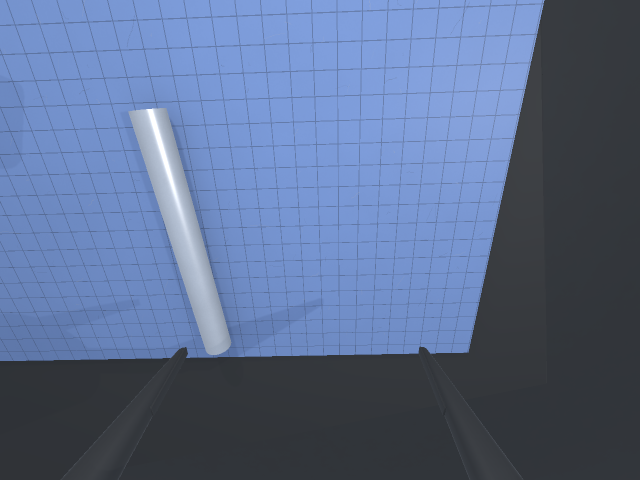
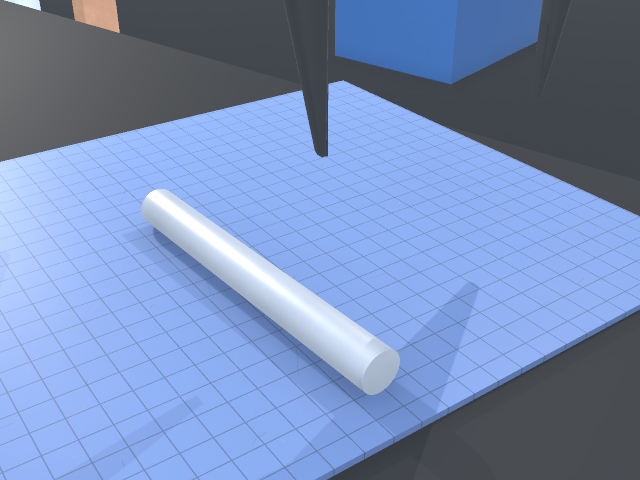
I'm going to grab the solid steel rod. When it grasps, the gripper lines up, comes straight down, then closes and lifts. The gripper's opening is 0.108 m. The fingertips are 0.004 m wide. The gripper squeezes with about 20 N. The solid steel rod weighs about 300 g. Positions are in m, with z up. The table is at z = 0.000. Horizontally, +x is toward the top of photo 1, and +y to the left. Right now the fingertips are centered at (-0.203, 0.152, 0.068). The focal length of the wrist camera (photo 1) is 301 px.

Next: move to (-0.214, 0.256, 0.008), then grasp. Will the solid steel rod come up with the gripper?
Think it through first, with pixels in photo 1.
Open fingertips: (72, 296) and (233, 296)
Their height above the table: 0.008 m
Way in: clear.
The fingers overlap it by 0.010 m from their tips.
Width at the pads: 0.017 m
Once gripped, the pads press on it about 5° from head-on.
Weight: about 300 g
Center of mass: (189, 247), 0.036 m horizontally from the middle of where it's gripped
The pads can hold that.
Answer: Yes

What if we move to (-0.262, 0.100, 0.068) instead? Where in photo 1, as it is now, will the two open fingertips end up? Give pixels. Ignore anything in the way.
(301, 434) and (500, 434)

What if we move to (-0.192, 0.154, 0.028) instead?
(209, 284) and (397, 284)
